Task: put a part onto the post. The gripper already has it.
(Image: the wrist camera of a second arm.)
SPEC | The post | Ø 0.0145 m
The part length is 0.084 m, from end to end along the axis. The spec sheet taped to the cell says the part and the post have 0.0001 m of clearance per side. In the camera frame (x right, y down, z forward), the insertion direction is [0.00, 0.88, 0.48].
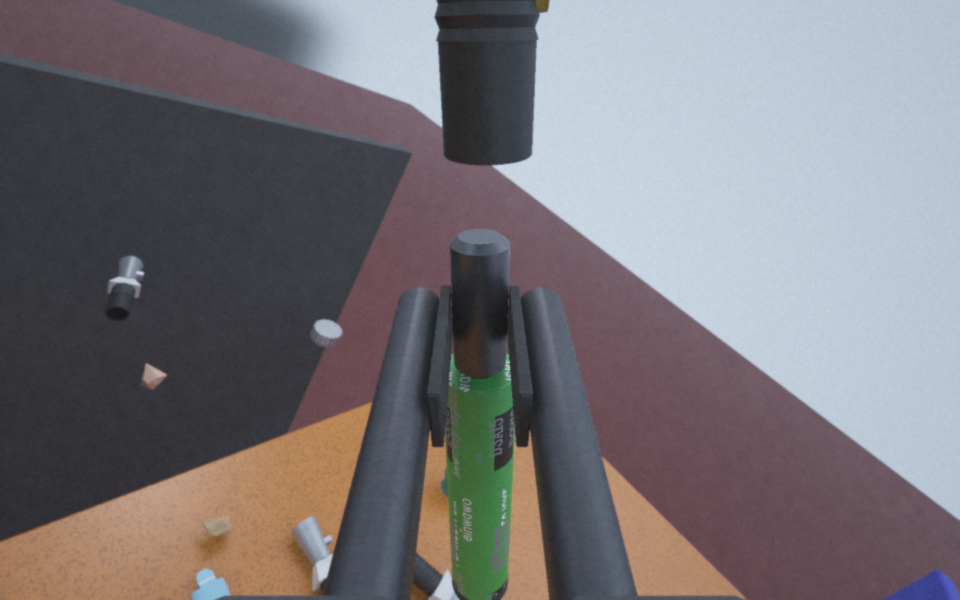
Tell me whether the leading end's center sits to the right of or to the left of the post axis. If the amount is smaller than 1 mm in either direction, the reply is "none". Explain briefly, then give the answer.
Leading end at [487, 154], post at [479, 236]
Gap along the axis ≈ 19.6 mm
Pushed straight on, it lands at [487, 242]
Its miss has a component of 7.3 px to the right
Scale that way ≈ 4.25 px/mm
Offset = 7.3 / 4.25 = 1.7 mm
Answer: right
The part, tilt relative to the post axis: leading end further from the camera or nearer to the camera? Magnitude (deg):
2 deg further
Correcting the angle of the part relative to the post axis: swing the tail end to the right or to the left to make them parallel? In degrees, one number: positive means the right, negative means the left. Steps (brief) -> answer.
Leading end at [487, 154]
20 mm back along its center line: [487, 46]
If it were straight, that would be at [488, 46]
The difference has a component of 1.6 px to the left
At about 5.28 px/mm, that's 1.6 / 5.28 = 0.3 mm
Its tail end leans asin(0.3 / 20) = 1° that way, so its leading end points to the right
Answer: +1
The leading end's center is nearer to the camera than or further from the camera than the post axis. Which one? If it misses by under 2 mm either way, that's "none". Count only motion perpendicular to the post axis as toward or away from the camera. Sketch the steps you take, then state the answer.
Leading end at [487, 154], post at [479, 236]
Gap along the axis ≈ 19.6 mm
Pushed straight on, it lands at [487, 242]
Its miss has a component of 6.1 px nearer to the camera
Scale that way ≈ 1.53 px/mm
Offset = 6.1 / 1.53 = 4.0 mm
Answer: nearer
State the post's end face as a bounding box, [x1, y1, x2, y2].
[458, 228, 501, 244]
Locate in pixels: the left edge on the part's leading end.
[443, 155]
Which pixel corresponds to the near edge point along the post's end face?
[479, 244]
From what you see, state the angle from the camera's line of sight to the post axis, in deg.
69
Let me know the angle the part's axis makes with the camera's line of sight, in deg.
77
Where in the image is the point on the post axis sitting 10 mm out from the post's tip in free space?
[479, 194]
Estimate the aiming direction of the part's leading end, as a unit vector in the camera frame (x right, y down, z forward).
[0.02, 0.86, 0.51]
